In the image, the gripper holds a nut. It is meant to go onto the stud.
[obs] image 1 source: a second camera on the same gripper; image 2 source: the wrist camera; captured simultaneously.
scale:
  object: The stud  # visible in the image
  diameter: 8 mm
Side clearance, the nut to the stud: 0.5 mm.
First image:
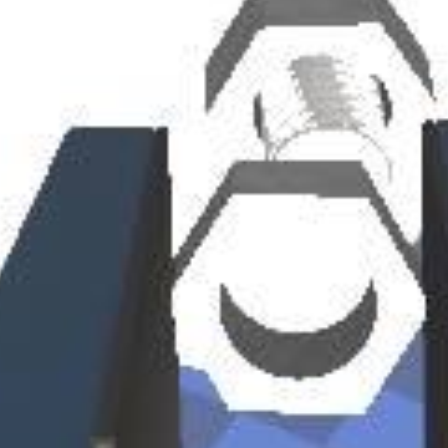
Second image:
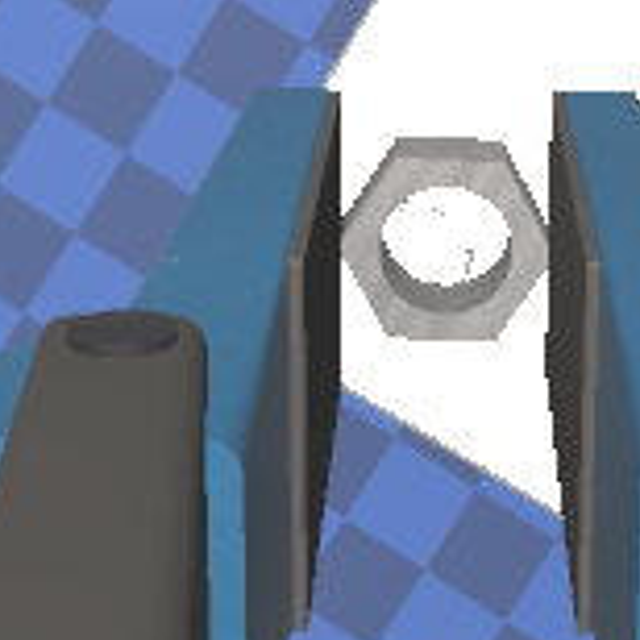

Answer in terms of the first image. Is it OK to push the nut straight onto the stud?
Not yet. Swing the nut's tail end 17 degrees further from the camera, pivoting on its leading end. Move the nut 2.4 mm to the right and 2.4 mm nearer to the camera. Then guide it straight on.
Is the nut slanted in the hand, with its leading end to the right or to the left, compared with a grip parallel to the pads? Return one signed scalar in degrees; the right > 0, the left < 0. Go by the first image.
0
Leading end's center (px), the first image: [296, 261]
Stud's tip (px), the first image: [329, 179]
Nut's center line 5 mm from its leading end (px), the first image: [297, 293]
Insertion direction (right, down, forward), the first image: [0.02, -0.48, 0.88]
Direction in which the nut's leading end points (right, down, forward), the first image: [0.06, -0.20, 0.98]
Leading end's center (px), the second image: [446, 223]
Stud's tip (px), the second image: [417, 258]
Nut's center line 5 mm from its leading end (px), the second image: [446, 244]
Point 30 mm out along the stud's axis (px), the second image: [394, 261]
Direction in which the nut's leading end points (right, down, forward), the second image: [-0.01, -0.27, 0.96]
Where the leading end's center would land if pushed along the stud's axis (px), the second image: [448, 224]
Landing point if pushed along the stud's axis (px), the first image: [292, 214]
